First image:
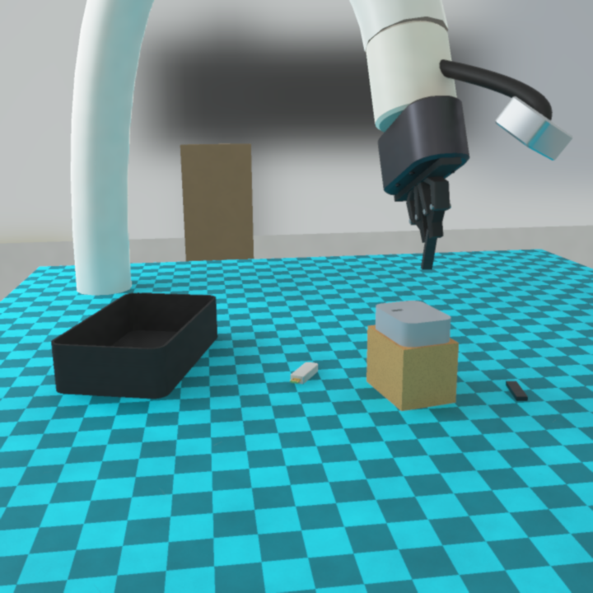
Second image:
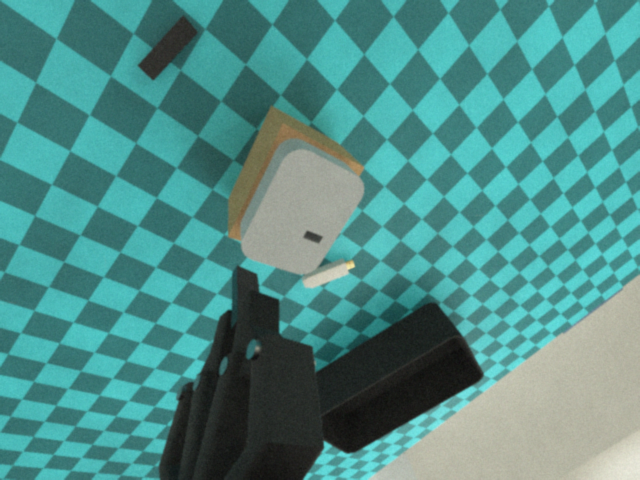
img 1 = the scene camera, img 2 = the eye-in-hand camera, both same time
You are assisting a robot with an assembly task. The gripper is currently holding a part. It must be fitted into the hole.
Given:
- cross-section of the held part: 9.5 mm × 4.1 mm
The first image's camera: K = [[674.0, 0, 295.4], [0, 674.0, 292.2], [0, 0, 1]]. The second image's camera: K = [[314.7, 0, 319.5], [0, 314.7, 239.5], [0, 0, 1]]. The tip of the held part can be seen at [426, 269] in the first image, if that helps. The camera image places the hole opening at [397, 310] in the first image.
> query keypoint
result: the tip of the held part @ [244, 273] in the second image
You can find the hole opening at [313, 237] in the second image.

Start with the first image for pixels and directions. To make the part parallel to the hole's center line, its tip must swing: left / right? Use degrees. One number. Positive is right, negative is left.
6

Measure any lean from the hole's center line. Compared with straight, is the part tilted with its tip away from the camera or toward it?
It's tilted with its tip away from the camera.

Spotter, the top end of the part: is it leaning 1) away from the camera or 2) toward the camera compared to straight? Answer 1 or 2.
2

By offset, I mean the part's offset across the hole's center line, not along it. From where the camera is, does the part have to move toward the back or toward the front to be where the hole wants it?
front

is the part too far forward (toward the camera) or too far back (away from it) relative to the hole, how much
too far back, 27.9 mm

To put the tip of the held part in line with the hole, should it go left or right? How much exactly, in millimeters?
left, 23.8 mm

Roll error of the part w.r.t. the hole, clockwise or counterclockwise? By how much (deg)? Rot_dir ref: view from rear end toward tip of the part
clockwise, 6°

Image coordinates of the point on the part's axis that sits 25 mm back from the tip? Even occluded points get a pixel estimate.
[430, 242]

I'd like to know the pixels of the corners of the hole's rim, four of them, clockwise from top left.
[390, 310], [401, 309], [404, 310], [393, 311]

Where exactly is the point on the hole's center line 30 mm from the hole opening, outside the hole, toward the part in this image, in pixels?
[398, 276]

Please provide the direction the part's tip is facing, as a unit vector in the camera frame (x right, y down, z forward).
[-0.09, 0.94, 0.34]

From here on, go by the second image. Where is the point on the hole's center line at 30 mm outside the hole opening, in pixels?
[327, 270]

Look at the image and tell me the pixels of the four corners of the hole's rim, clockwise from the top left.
[307, 230], [323, 236], [318, 243], [302, 237]

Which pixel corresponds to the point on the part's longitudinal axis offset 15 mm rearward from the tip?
[246, 292]

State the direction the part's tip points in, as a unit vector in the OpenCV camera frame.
[-0.24, -0.39, 0.89]

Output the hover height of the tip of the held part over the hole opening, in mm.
31.3 mm

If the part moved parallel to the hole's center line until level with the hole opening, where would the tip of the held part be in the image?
[242, 235]

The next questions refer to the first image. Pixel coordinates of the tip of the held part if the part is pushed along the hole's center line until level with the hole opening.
[424, 302]

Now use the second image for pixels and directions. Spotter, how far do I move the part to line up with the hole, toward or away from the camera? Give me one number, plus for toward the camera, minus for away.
-10.9 mm

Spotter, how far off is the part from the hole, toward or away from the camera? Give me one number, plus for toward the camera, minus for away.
+10.9 mm
